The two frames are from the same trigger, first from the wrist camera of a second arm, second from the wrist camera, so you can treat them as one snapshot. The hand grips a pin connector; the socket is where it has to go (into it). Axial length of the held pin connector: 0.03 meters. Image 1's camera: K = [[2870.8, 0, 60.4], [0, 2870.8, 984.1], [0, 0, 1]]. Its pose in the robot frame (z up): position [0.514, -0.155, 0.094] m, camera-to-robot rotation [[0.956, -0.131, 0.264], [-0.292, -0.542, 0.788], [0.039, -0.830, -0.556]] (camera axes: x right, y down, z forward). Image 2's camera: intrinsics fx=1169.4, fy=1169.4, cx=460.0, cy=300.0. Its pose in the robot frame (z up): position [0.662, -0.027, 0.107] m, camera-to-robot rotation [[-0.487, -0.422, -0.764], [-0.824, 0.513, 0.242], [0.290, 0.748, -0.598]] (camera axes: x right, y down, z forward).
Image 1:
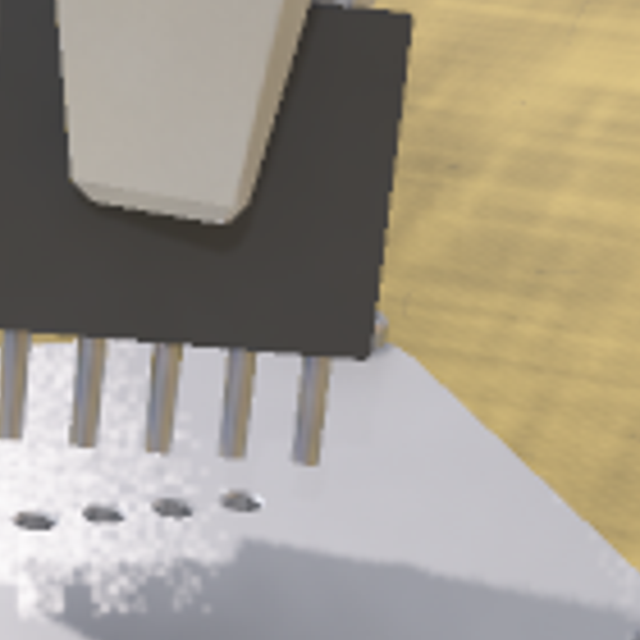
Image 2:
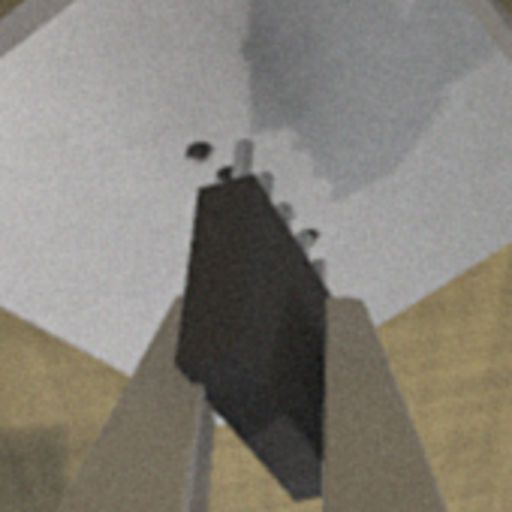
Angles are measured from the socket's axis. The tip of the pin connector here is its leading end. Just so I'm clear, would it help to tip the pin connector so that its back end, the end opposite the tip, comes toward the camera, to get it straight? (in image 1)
Yes
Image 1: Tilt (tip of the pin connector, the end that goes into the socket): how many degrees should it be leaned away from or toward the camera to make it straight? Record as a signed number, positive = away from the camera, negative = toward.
14°
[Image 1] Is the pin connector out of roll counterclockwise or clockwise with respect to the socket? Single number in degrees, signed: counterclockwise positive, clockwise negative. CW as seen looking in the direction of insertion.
-14
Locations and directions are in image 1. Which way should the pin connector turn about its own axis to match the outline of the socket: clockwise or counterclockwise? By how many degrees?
Counterclockwise, 14°
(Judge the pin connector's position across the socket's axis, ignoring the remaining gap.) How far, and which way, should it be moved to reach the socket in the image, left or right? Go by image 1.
3.3 mm left
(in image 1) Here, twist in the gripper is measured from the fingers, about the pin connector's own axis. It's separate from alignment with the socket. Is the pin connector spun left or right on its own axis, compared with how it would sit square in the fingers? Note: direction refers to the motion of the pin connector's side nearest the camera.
Right
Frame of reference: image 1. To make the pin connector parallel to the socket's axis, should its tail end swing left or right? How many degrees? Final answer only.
Left, 2°
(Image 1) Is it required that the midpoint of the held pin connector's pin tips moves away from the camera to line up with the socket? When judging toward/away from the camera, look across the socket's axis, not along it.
Yes
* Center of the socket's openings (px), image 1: (105, 514)
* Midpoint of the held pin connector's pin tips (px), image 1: (157, 451)
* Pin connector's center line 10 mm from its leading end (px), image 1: (172, 301)
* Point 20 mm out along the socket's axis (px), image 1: (119, 235)
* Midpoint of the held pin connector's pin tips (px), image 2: (284, 208)
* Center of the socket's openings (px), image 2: (257, 197)
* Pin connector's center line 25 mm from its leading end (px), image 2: (271, 396)
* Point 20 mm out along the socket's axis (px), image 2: (292, 329)
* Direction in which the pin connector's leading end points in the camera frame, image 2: [-0.04, -0.78, 0.62]
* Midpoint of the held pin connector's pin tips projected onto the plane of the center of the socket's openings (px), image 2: (273, 170)
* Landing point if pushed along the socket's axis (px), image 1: (151, 535)
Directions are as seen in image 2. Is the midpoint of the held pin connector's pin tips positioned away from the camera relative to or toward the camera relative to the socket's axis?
Toward
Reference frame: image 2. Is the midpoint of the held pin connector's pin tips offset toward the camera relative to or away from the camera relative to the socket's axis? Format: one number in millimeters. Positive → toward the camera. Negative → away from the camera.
3.7
